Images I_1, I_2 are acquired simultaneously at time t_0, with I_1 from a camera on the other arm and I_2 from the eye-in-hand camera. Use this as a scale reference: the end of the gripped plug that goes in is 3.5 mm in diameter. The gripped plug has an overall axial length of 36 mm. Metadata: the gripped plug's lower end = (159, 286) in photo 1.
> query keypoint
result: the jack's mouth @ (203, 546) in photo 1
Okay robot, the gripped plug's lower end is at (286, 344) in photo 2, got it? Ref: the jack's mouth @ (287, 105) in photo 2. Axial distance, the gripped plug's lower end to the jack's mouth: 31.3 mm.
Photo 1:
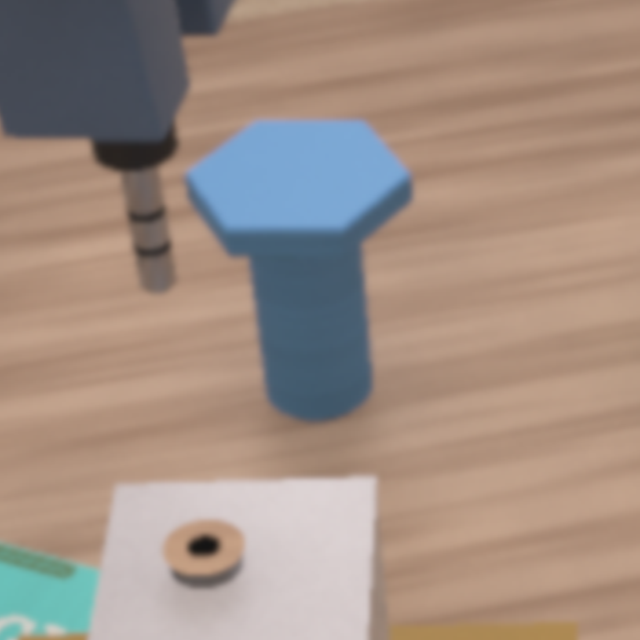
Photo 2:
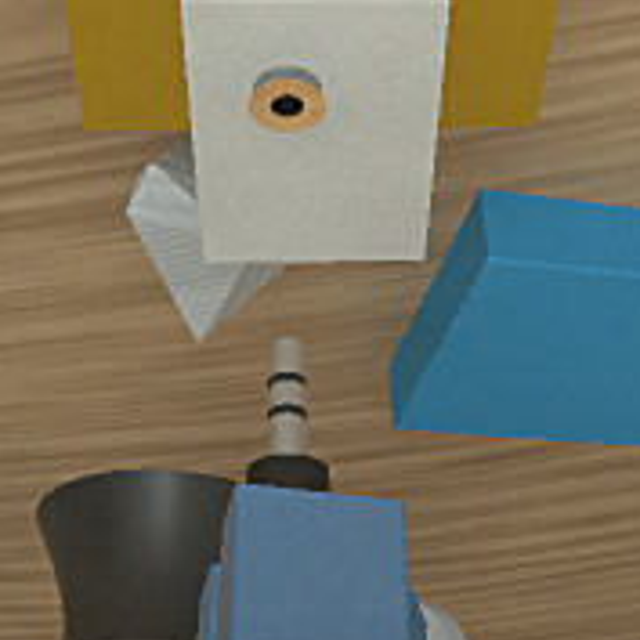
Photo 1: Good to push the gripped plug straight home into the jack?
Yes. It's lined up and straight, so slide it straight in.
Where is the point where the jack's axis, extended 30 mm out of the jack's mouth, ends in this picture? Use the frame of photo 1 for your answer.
(161, 299)
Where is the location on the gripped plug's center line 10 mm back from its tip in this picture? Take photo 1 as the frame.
(142, 189)
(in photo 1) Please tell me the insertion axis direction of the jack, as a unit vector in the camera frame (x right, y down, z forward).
[0.05, 0.65, 0.76]
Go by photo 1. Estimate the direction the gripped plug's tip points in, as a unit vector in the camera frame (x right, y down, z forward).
[0.05, 0.65, 0.76]
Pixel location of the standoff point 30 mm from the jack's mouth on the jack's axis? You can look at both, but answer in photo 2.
(287, 333)
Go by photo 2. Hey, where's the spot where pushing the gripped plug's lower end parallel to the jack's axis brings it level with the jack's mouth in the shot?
(286, 105)
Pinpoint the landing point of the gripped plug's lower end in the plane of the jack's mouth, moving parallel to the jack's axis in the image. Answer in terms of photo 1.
(203, 546)
